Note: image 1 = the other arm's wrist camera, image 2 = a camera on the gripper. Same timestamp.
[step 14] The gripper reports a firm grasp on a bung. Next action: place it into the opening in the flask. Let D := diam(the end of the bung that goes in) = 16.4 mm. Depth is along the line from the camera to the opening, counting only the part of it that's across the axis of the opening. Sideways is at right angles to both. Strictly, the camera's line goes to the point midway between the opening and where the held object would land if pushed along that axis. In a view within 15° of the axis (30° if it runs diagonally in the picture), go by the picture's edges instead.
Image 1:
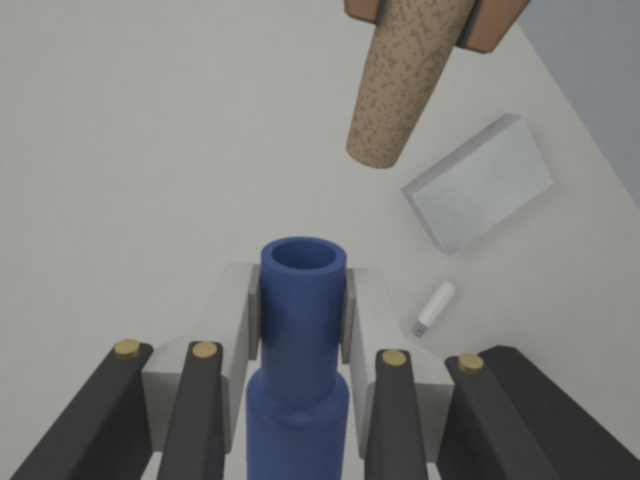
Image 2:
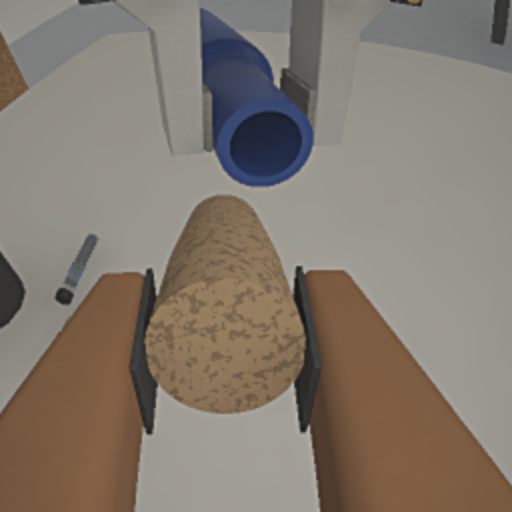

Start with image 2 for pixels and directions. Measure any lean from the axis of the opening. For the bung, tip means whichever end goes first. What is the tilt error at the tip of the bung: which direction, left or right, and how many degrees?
Right, 3.3°

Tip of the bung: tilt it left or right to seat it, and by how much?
Left by 3.3°

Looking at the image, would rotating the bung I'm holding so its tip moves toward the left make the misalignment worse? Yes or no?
No

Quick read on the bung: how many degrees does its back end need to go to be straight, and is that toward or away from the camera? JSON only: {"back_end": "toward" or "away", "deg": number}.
{"back_end": "away", "deg": 19.3}

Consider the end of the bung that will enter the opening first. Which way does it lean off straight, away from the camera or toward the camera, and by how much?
Away from the camera, 19.3°

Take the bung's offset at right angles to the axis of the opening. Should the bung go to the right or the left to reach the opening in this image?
The right

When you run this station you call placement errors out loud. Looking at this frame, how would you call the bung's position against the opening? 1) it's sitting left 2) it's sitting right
1
